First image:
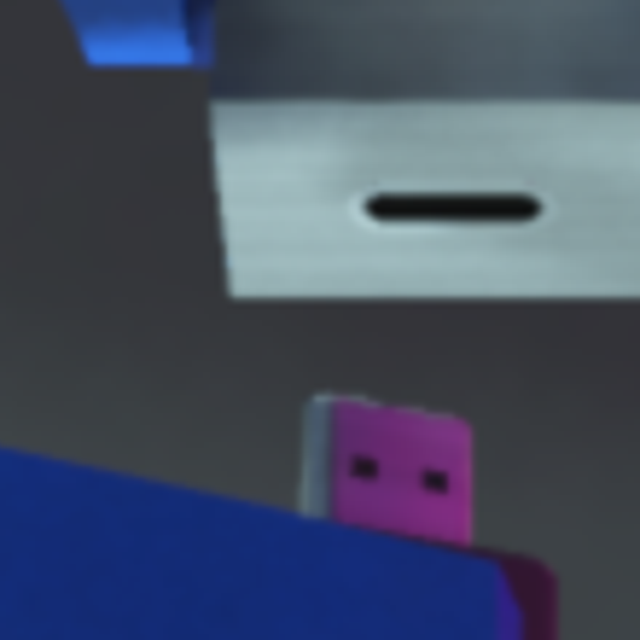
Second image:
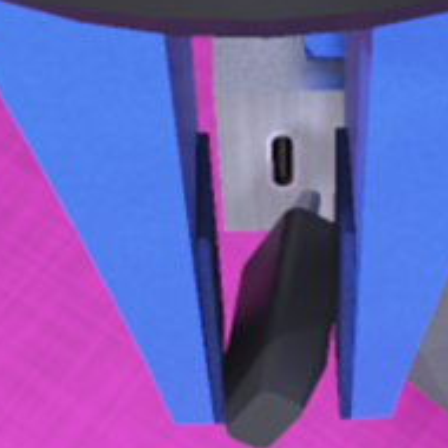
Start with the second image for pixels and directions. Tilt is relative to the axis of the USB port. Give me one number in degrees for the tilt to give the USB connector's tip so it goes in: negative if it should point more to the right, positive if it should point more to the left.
+9°
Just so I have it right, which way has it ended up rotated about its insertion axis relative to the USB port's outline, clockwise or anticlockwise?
Clockwise
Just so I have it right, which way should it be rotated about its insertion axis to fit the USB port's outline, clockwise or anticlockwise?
Anticlockwise
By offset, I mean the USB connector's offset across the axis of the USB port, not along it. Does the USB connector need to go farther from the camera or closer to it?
Farther from the camera, by 3 mm.
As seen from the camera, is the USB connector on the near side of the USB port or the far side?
near
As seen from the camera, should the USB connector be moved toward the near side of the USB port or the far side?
far
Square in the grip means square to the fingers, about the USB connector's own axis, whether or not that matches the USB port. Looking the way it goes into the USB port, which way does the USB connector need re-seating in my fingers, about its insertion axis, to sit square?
Counterclockwise
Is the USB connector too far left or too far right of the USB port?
right
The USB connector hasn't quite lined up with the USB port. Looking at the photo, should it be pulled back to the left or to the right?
It should be pulled back to the left.
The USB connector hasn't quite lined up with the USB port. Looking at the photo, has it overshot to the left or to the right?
It has overshot to the right.
